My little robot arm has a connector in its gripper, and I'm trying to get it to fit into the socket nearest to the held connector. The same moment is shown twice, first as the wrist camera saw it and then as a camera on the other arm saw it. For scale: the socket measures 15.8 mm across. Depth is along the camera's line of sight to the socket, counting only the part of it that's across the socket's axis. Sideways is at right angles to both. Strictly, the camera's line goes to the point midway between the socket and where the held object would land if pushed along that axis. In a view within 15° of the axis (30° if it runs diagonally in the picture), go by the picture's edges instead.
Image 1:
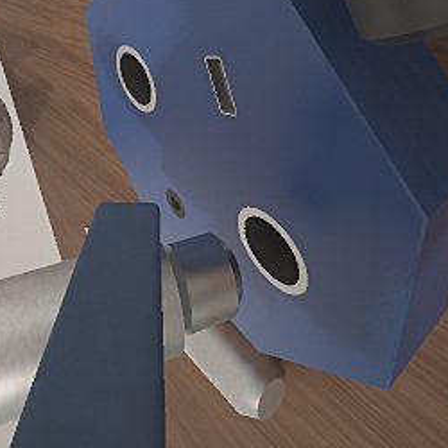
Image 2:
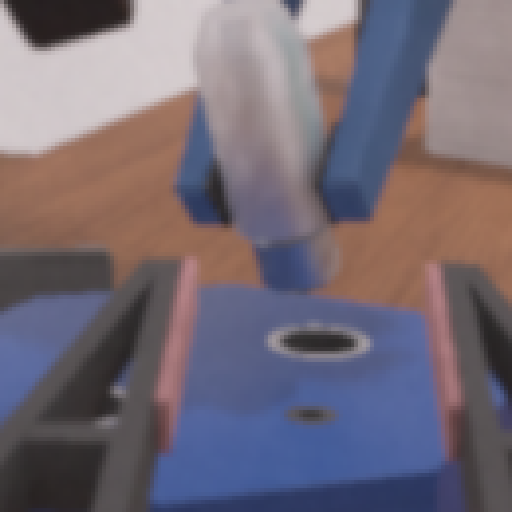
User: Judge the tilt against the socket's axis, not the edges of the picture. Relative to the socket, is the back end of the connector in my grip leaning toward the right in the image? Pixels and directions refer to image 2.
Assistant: No
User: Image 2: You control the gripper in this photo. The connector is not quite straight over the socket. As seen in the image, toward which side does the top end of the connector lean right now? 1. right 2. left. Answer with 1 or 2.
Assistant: 2
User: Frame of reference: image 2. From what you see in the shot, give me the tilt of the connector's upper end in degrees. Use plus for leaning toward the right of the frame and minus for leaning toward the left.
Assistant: -12.8°
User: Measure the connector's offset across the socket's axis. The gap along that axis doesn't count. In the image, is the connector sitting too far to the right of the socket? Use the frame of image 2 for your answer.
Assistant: No
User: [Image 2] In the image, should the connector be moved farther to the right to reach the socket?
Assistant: Yes
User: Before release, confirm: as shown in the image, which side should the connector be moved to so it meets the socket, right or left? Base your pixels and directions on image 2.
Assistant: Right
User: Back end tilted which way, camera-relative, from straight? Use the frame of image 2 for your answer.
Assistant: Toward the camera.
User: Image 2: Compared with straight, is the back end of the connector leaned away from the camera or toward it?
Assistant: Toward the camera
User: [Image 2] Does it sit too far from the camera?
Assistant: Yes.
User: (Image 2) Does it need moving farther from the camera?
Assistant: No.
